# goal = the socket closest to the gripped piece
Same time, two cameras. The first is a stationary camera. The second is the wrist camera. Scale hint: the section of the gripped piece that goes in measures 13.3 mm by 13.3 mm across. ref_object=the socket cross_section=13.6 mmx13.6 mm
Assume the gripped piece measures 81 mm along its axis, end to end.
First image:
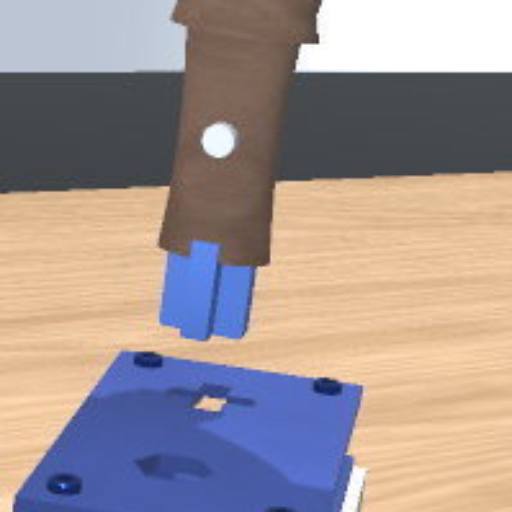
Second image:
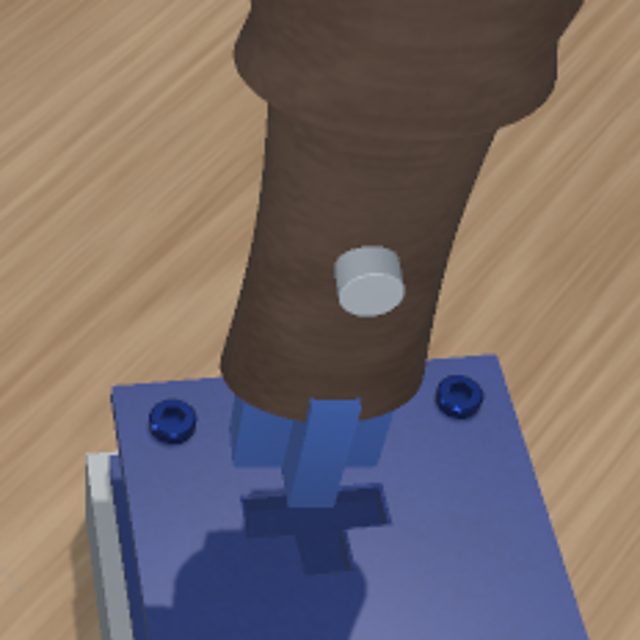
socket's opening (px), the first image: [211, 395]
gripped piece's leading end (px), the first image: [202, 329]
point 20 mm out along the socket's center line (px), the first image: [225, 272]
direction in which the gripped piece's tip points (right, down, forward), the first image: [-0.14, 0.96, 0.26]
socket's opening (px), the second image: [315, 510]
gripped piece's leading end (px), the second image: [302, 450]
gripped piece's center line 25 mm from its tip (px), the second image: [345, 269]
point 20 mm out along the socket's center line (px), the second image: [342, 385]
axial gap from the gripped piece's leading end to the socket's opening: 10.4 mm
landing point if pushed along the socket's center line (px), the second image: [290, 512]
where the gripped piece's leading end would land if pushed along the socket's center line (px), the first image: [196, 393]
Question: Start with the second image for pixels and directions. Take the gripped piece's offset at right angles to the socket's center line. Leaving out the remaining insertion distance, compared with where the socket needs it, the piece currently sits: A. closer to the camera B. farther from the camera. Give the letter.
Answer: A
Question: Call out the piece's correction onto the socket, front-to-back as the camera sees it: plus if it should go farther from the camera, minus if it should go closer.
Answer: +0.9 mm
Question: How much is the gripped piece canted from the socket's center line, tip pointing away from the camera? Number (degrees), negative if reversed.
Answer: -1
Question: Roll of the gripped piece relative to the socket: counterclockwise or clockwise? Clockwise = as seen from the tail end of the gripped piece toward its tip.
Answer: clockwise
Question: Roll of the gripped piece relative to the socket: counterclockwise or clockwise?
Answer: clockwise
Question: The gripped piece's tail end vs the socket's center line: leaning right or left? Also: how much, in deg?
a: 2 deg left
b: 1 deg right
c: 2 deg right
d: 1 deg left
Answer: c
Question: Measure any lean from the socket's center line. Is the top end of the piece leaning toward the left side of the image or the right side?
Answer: Right side
